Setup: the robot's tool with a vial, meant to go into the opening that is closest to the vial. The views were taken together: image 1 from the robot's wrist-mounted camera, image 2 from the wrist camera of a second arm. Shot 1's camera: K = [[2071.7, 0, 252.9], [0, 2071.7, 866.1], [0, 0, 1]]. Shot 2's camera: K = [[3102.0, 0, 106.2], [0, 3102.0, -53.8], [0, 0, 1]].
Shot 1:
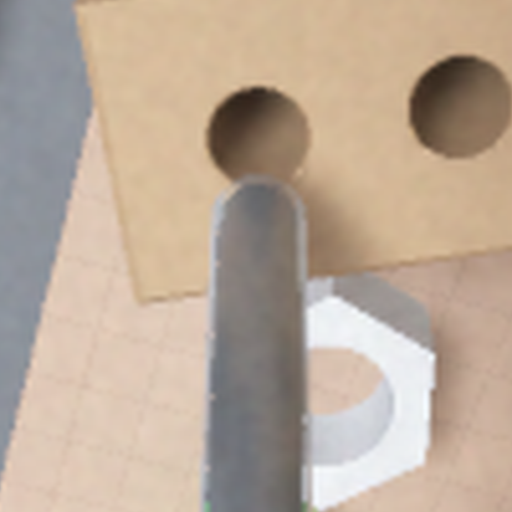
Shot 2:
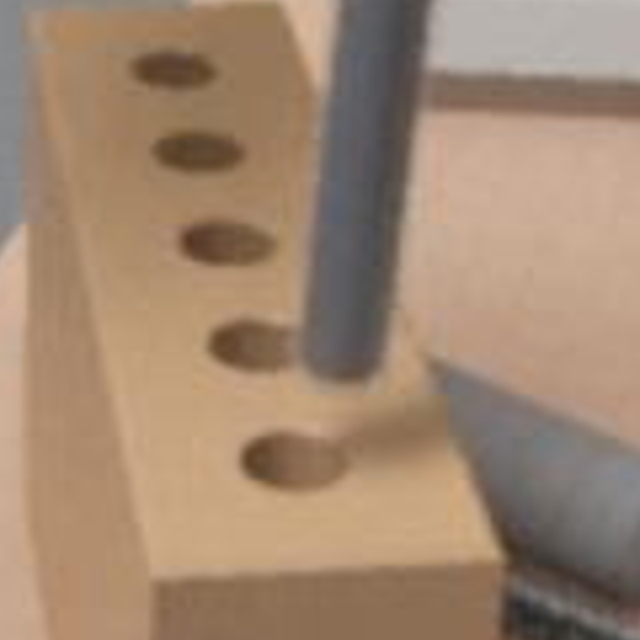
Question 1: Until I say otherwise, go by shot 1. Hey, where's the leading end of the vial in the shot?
[258, 214]
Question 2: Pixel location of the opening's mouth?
[258, 140]
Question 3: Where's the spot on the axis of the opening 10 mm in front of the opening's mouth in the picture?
[258, 185]
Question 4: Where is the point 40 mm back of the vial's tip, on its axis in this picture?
[256, 470]
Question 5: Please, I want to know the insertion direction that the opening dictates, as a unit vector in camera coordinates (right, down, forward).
[0.00, -0.65, 0.76]
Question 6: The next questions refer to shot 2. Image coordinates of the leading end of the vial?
[339, 372]
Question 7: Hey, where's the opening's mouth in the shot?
[294, 459]
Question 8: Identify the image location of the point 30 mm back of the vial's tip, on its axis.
[379, 40]
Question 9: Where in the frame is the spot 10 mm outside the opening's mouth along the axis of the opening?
[300, 354]
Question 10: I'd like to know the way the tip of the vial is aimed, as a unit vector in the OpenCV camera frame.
[-0.07, 0.91, 0.41]
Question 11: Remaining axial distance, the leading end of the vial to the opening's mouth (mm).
8.5 mm
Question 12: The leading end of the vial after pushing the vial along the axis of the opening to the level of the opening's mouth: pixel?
[334, 460]
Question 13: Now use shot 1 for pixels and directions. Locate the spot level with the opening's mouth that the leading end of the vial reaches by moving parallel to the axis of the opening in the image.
[258, 175]
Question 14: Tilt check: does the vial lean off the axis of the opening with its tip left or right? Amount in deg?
right, 0.3°
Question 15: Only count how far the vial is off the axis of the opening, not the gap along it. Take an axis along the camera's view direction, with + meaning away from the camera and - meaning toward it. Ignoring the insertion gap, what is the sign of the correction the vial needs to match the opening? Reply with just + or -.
-
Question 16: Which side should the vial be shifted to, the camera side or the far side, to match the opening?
The camera side, 3.2 mm.
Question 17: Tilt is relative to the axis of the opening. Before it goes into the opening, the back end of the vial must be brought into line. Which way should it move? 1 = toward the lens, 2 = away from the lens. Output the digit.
1
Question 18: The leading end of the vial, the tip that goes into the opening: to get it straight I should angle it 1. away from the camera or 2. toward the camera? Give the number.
1
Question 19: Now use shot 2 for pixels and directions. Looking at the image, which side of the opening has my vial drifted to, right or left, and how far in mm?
Right, 3.2 mm
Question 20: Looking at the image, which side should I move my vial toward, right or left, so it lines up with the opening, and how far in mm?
Left, 3.2 mm
